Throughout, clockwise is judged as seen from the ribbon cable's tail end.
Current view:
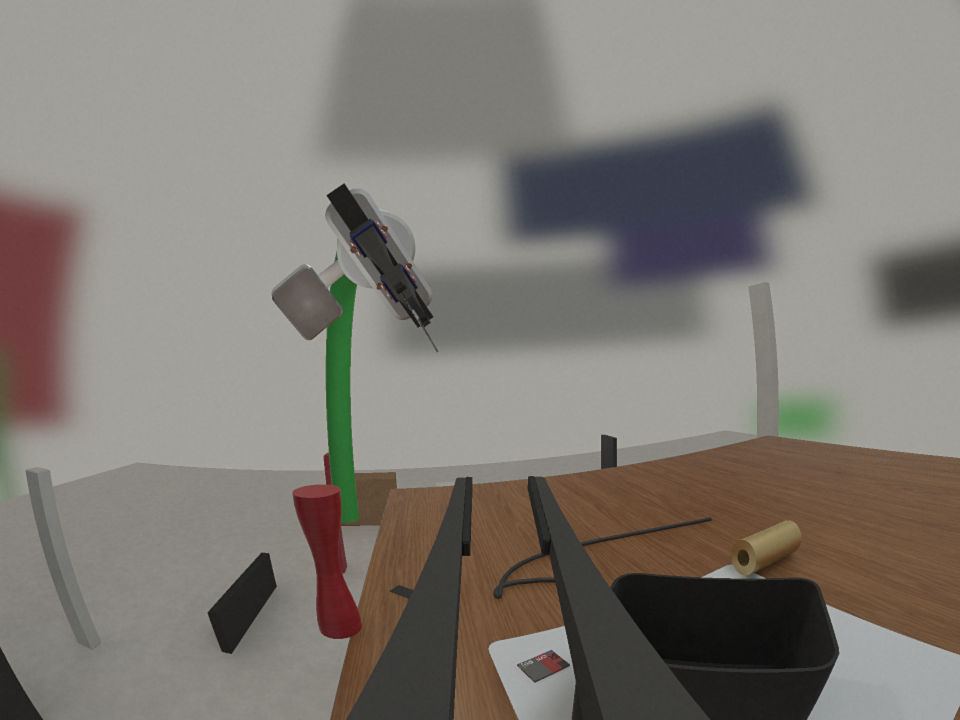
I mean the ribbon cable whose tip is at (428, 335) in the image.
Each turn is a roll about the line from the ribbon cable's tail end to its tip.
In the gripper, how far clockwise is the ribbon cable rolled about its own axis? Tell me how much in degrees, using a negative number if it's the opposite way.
-4
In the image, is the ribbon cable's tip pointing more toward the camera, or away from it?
Toward
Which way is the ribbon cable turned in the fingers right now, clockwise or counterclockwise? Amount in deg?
4° counterclockwise
